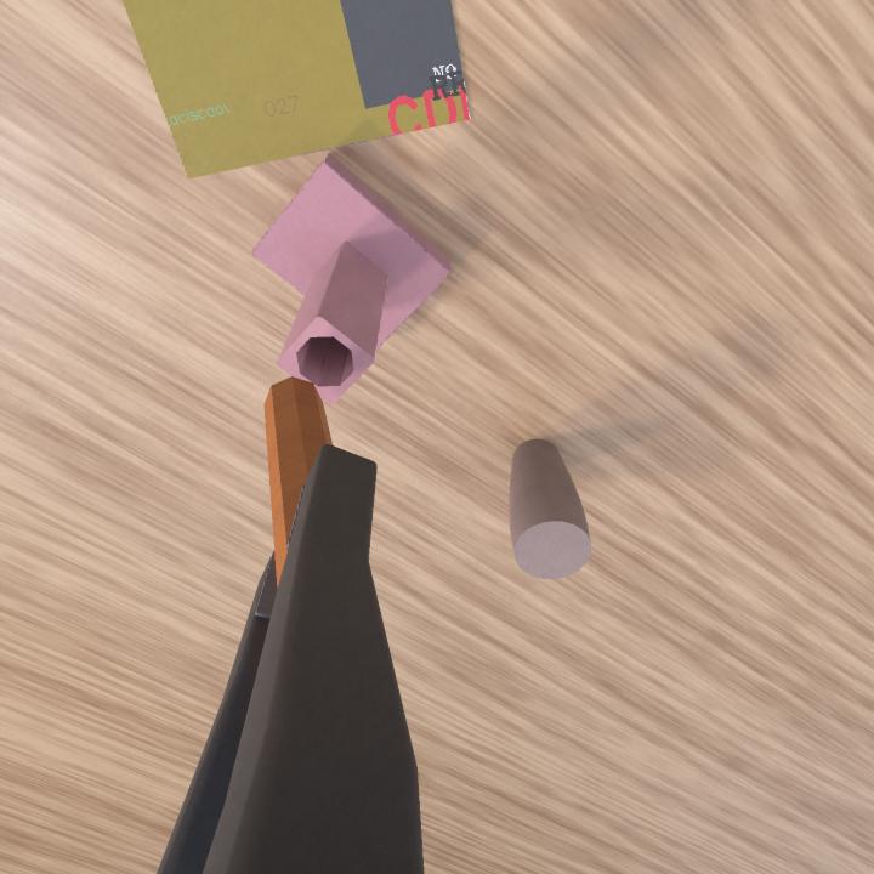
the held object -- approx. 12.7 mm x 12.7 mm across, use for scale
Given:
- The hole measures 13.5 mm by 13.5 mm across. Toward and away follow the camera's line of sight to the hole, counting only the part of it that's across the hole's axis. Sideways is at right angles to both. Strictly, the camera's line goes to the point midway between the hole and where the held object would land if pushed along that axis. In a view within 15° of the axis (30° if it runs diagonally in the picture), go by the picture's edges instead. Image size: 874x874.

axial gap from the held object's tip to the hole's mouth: 9.3 mm
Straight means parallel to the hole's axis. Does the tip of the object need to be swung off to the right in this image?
Yes.
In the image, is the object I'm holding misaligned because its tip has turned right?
No
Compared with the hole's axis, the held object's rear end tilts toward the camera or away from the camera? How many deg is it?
toward, 9°
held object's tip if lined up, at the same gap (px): [319, 380]
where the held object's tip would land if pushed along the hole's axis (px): [299, 384]
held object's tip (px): [293, 402]
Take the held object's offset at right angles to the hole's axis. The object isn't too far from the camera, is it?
Yes, it is.
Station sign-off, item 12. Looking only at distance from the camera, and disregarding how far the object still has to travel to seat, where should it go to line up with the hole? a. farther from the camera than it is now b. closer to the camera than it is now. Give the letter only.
b
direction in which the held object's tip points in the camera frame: [-0.23, -0.46, 0.86]
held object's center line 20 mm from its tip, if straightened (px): [277, 449]
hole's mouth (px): [325, 362]
